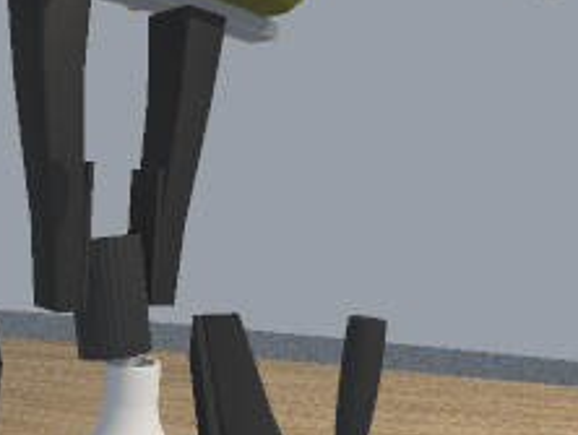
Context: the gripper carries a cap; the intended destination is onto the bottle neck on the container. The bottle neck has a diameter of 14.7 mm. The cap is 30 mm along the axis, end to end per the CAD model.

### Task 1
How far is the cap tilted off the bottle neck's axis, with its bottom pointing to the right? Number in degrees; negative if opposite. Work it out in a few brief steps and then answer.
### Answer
Bottom at [115, 354]
20 mm back along its center line: [106, 276]
If it were straight, that would be at [119, 277]
The difference has a component of 13.3 px to the left
At about 3.93 px/mm, that's 13.3 / 3.93 = 3.4 mm
Its top leans asin(3.4 / 20) = 10° that way, so its bottom points to the right
So: 10

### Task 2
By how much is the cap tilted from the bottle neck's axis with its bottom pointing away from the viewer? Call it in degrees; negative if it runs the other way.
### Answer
-4
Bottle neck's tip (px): [132, 361]
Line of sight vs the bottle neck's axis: 76 degrees
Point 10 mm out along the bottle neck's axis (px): [134, 323]
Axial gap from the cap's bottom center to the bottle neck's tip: 1.9 mm
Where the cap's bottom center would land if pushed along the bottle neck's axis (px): [115, 361]
